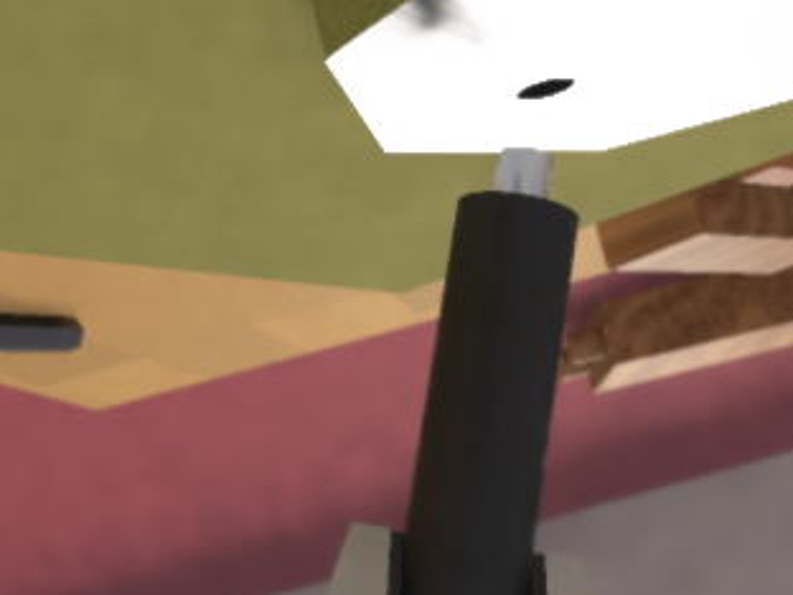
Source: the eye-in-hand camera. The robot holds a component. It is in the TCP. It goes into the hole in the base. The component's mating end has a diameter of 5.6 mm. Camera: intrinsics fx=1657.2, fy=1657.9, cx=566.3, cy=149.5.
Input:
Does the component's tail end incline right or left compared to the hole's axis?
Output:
Left
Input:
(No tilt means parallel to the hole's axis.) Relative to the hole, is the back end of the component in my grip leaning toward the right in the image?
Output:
No
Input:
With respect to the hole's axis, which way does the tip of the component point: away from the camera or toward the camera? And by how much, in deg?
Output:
Away, 4.7°
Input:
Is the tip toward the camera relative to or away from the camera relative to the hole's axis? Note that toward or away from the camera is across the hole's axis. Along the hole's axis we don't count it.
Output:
Toward
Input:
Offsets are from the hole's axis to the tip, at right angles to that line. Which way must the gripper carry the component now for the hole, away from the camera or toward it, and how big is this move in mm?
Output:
Away from the camera, 4 mm.
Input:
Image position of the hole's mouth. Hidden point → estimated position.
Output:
(545, 89)
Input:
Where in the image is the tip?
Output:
(526, 154)
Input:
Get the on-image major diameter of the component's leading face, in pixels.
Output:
54 px
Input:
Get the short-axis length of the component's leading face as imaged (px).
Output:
17 px
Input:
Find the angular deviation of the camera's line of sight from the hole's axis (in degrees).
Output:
72.9°
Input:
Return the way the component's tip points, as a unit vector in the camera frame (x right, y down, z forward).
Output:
[0.13, -0.94, 0.32]
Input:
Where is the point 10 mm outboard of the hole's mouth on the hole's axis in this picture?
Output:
(569, 177)
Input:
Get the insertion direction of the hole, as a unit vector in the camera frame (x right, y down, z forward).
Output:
[-0.25, -0.93, 0.26]
